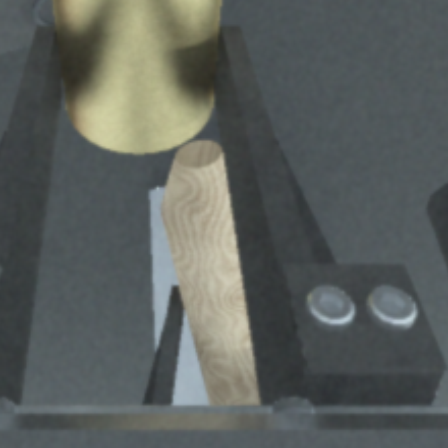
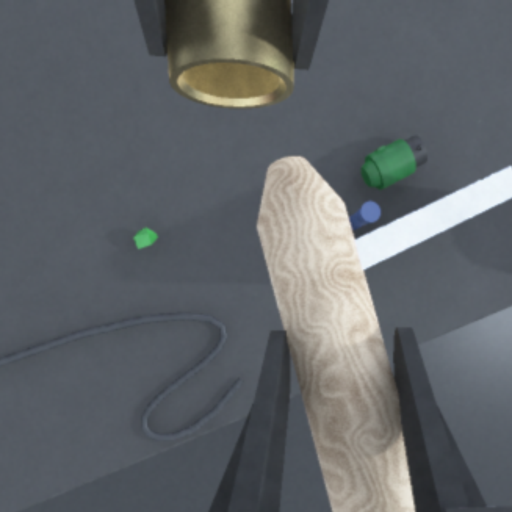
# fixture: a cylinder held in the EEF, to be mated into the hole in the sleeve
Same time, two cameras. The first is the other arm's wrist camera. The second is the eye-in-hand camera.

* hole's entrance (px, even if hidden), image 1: (139, 97)
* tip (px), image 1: (198, 153)
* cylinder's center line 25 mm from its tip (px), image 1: (212, 220)
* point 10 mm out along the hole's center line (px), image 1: (140, 123)
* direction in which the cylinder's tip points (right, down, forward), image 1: [-0.22, -0.87, -0.45]
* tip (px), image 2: (287, 167)
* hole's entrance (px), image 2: (232, 86)
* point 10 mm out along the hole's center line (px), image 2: (234, 119)
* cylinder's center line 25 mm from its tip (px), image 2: (306, 237)
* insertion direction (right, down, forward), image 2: [-0.02, -0.99, -0.11]
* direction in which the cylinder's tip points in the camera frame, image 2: [-0.26, -0.96, 0.10]
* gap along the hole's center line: 24.4 mm
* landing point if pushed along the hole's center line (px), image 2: (284, 90)
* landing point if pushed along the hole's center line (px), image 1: (202, 93)
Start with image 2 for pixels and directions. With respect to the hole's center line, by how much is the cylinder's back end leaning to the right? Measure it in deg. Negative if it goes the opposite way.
12
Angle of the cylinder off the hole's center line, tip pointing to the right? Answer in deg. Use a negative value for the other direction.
-12
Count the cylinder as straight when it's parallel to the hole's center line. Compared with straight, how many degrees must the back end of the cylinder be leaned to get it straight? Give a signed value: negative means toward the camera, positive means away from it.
+14°
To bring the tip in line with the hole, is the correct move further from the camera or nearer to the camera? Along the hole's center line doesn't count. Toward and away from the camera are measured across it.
nearer
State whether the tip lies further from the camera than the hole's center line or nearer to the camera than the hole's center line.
further
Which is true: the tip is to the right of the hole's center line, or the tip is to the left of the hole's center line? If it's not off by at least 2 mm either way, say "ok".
right
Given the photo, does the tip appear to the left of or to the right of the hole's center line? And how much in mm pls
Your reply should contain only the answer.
16.5 mm right
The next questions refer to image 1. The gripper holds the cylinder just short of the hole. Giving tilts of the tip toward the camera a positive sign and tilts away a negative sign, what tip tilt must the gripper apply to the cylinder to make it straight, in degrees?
+14°
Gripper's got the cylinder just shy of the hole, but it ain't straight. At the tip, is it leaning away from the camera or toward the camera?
Away
